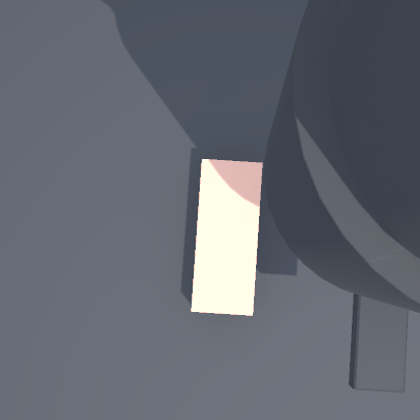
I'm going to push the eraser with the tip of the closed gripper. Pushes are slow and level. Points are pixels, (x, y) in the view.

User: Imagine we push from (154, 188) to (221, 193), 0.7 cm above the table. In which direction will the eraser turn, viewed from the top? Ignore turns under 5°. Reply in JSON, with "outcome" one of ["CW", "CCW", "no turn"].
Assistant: {"outcome": "CW"}
